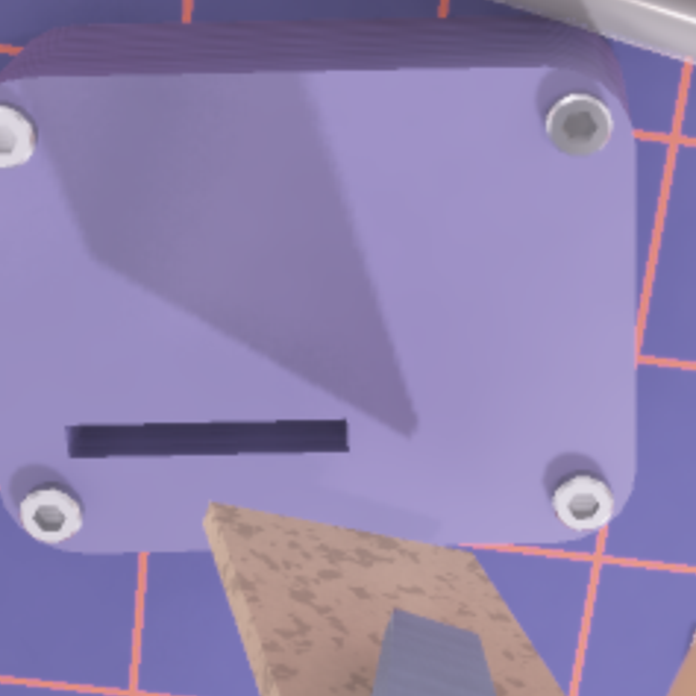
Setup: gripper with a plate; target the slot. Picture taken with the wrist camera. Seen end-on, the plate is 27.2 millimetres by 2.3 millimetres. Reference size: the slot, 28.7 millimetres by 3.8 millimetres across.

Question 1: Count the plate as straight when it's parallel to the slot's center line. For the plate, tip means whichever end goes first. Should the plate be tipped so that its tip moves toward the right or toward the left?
Its tip should move toward the right.
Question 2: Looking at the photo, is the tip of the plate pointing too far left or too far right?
It's pointing too far left.
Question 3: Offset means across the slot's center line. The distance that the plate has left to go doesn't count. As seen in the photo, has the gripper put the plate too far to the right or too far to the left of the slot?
It has put it too far to the right.
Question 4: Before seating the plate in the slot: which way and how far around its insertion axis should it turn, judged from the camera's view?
counterclockwise 22°
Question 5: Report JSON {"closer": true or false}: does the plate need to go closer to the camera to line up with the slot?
{"closer": true}
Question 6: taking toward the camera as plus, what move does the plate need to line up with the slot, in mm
+0.7 mm
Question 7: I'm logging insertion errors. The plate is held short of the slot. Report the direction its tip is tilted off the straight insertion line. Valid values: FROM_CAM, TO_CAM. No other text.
FROM_CAM
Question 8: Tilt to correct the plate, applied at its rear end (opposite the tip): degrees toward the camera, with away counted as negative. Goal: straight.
-11°
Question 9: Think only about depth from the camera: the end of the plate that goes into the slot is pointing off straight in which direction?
Away from the camera
